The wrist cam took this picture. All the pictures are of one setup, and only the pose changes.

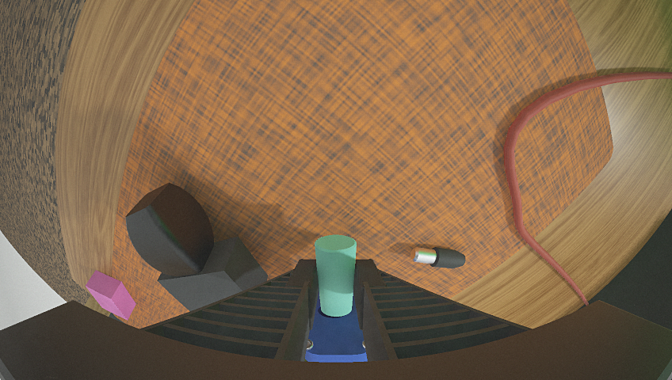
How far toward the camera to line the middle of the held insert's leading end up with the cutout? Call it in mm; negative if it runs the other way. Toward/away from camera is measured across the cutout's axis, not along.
-0.4
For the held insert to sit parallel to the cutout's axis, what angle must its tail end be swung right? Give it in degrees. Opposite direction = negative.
0
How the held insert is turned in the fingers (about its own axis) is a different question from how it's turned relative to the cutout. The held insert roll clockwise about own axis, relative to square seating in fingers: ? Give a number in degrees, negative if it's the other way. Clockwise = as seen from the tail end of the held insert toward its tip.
0
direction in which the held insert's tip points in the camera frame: [0.01, 0.84, 0.54]

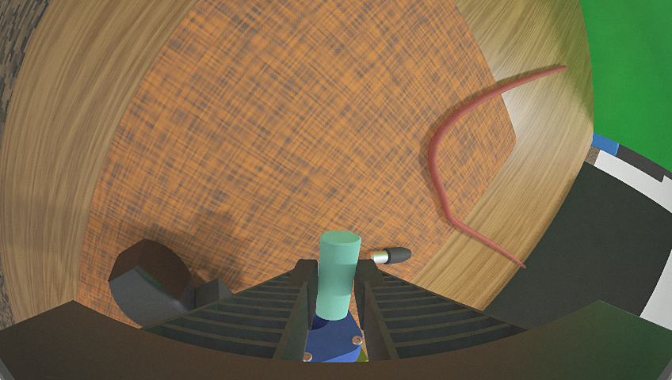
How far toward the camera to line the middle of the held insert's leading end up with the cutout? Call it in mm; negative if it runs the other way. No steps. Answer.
-7.8
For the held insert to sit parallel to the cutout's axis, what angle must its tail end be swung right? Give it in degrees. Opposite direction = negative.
-4
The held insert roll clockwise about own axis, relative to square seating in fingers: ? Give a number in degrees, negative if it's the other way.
0
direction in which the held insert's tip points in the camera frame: [-0.09, 0.90, 0.43]

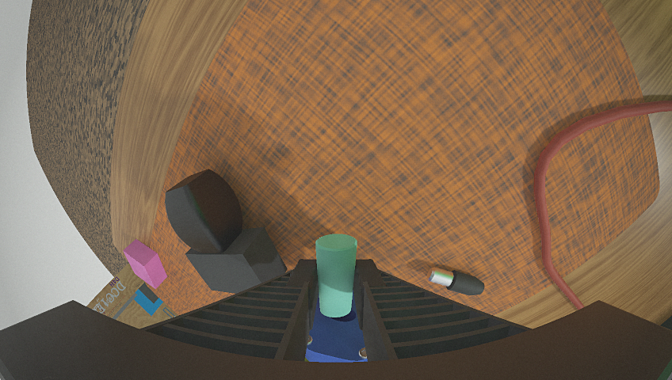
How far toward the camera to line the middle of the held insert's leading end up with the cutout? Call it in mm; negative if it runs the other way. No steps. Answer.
-1.0
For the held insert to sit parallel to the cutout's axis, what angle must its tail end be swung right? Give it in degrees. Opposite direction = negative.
0
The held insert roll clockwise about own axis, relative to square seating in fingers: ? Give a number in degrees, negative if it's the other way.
-4
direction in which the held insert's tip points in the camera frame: [-0.01, 0.86, 0.52]

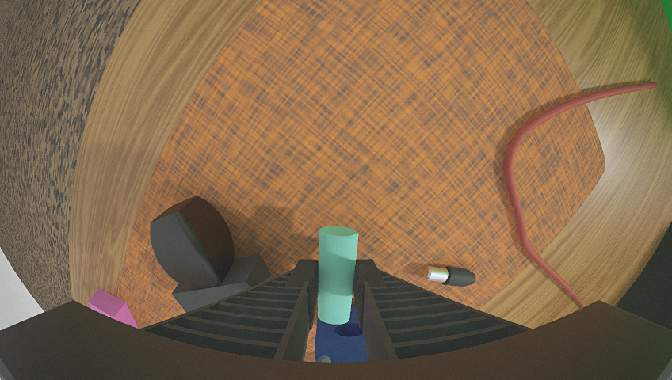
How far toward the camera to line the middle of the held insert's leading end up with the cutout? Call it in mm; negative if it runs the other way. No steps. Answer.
-0.4
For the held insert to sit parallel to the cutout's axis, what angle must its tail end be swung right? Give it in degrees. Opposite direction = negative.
-2
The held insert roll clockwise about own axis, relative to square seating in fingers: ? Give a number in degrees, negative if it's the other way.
8
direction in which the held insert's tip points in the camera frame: [-0.05, 0.95, 0.30]

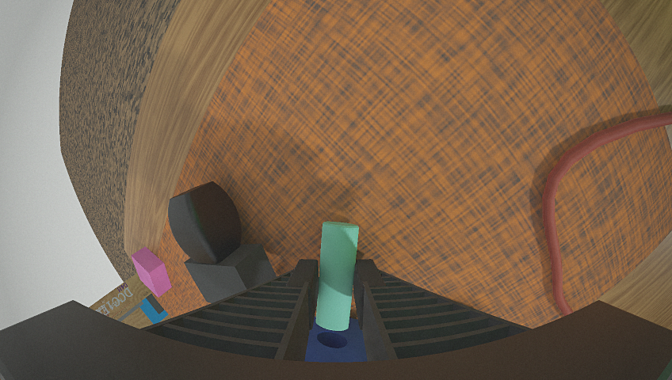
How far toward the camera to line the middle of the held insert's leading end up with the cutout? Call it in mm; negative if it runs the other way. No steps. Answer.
0.0
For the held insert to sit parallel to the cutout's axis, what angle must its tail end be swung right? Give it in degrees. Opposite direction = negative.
-4
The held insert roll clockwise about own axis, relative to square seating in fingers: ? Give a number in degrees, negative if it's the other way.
18
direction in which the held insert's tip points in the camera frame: [-0.08, 1.00, 0.02]

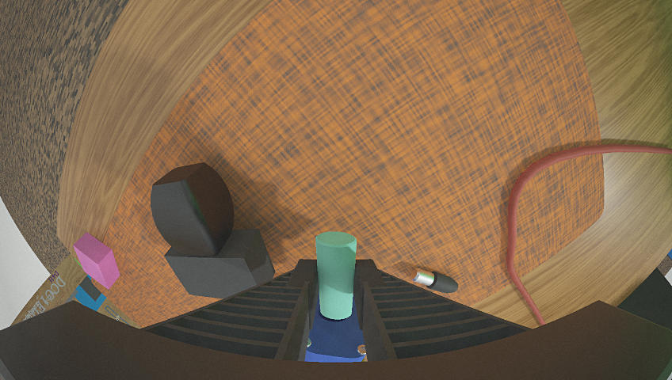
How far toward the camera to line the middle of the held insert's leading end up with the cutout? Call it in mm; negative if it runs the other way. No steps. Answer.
-4.7
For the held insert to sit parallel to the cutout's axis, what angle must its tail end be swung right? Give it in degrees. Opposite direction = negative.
11
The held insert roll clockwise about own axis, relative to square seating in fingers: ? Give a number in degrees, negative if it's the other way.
6
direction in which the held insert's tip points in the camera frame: [0.00, 0.89, 0.46]

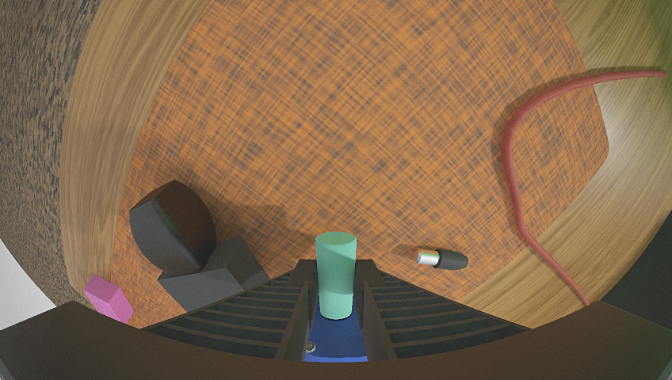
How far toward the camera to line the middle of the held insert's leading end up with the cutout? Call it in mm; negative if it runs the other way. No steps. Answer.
0.1
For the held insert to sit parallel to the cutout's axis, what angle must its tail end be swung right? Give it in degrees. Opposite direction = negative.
0
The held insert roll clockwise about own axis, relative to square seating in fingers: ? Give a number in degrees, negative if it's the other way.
0
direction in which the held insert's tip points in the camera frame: [0.00, 0.89, 0.46]

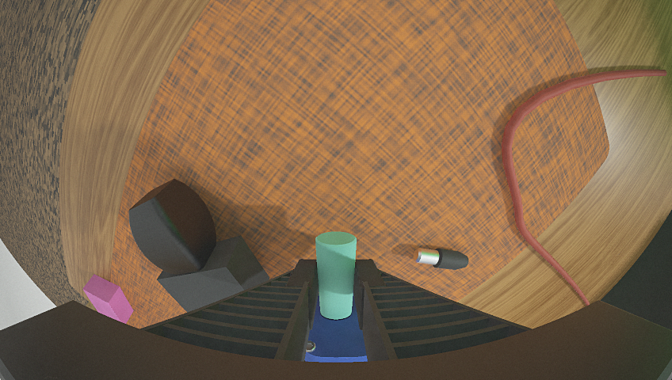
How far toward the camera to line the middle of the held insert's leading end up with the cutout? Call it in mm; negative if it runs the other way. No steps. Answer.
0.0
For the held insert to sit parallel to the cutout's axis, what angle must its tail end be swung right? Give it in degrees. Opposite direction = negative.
0
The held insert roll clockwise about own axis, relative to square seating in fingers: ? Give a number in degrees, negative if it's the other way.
0
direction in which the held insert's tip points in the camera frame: [0.00, 0.89, 0.46]
